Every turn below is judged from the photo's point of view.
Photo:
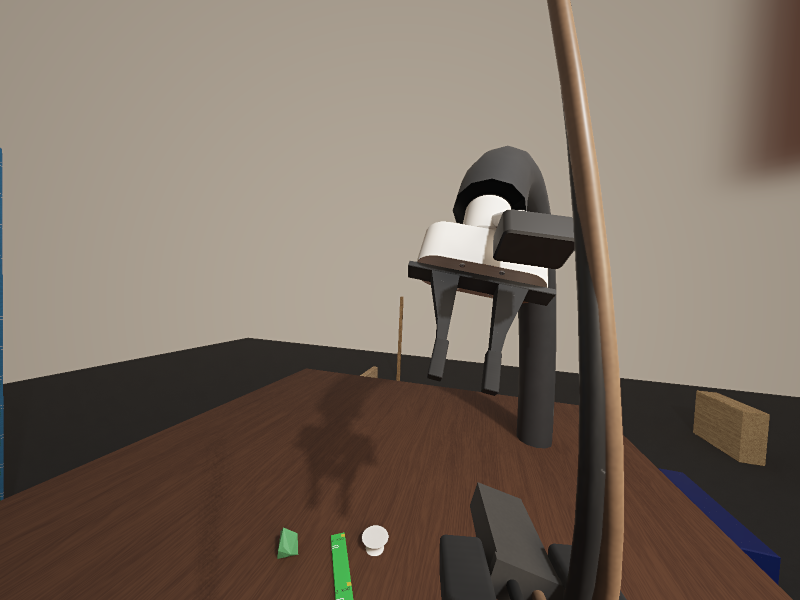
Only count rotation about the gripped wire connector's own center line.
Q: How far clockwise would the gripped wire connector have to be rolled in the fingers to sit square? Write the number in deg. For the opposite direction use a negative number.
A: -17
